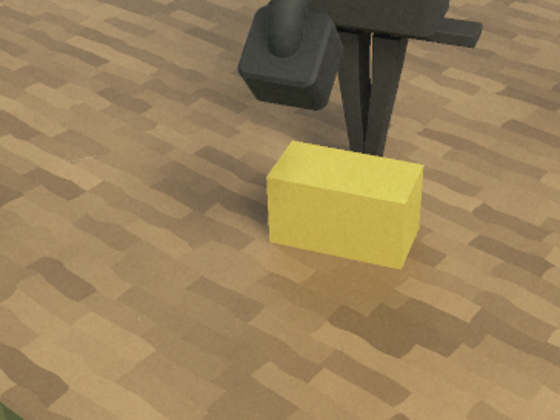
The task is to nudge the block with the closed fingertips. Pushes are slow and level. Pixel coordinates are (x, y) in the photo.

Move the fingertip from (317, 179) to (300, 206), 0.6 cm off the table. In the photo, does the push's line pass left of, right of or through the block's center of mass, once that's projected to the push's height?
Left of it

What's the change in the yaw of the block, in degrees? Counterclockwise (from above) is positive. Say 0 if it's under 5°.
22
